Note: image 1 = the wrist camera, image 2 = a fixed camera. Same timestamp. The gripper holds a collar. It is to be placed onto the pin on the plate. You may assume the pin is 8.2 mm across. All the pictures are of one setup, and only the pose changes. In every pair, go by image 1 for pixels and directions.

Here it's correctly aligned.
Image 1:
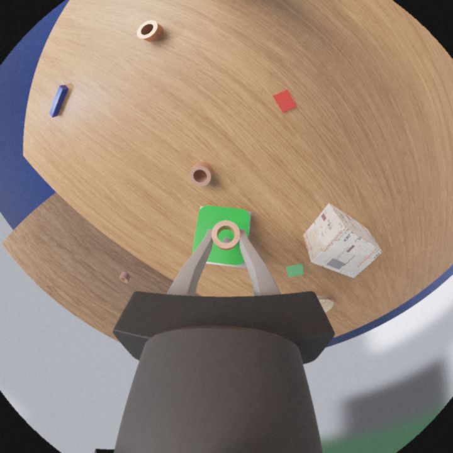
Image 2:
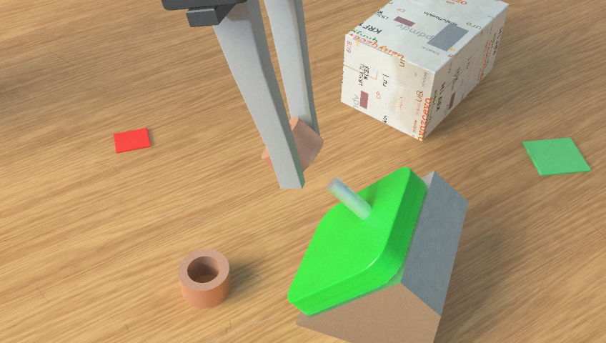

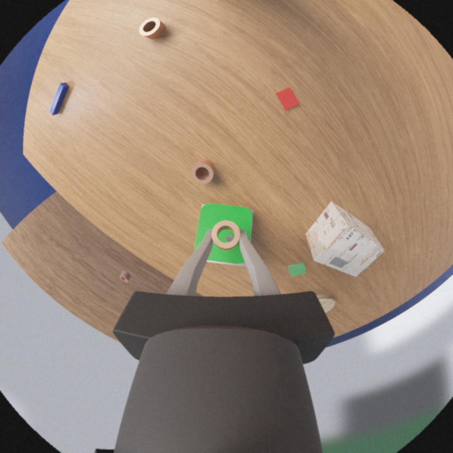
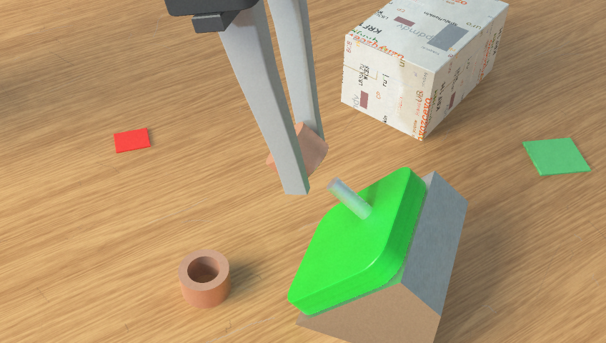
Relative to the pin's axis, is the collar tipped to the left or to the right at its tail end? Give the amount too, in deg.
0°

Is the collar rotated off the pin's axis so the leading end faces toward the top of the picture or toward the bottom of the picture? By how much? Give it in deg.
0°

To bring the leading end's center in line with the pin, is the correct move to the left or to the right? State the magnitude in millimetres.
2.9 mm right

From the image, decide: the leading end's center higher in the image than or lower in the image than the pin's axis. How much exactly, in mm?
1.7 mm lower

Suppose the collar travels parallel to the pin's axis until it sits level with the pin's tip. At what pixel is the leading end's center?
(226, 240)

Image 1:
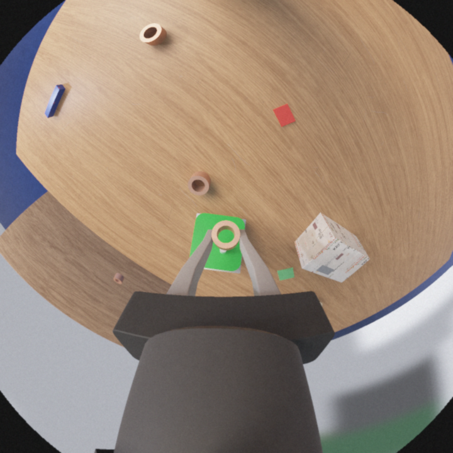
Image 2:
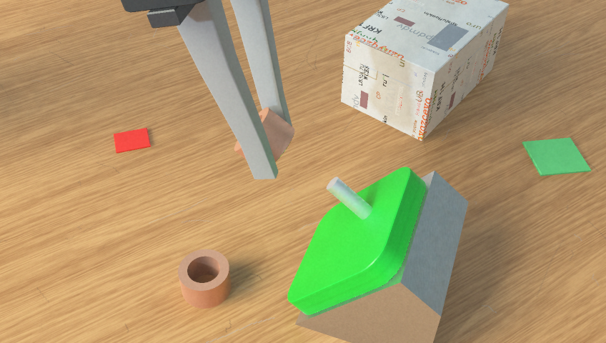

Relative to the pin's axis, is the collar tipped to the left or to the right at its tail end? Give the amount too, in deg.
4° left

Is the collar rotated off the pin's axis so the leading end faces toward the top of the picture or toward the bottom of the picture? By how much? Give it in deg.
1° down

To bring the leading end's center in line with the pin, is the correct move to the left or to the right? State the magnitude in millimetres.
2.4 mm left

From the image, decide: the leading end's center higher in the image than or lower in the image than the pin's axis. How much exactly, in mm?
8.4 mm higher

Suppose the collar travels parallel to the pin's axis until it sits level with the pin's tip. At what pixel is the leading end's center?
(225, 241)

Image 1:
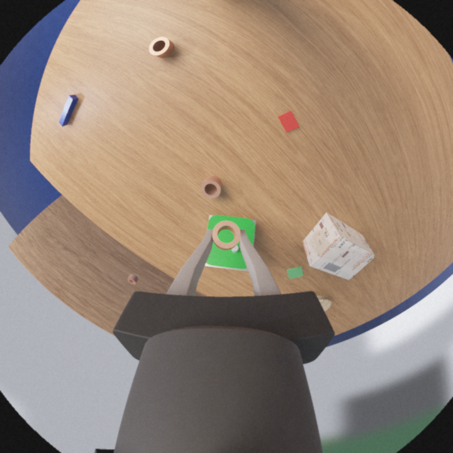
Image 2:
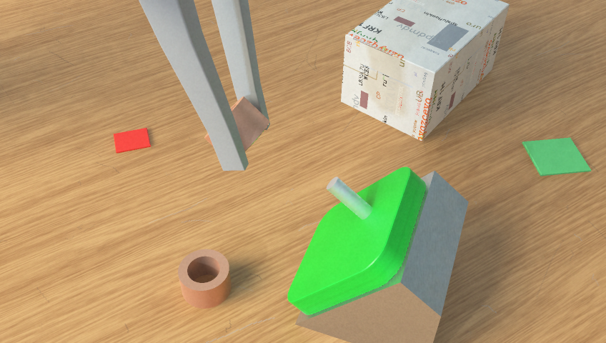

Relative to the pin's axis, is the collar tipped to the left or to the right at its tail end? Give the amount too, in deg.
4° right

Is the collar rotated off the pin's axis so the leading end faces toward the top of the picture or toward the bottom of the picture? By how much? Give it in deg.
0°

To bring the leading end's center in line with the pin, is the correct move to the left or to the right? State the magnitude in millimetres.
10.7 mm right

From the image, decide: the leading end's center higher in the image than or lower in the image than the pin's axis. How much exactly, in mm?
4.9 mm higher

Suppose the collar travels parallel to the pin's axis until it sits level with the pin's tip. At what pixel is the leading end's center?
(226, 244)
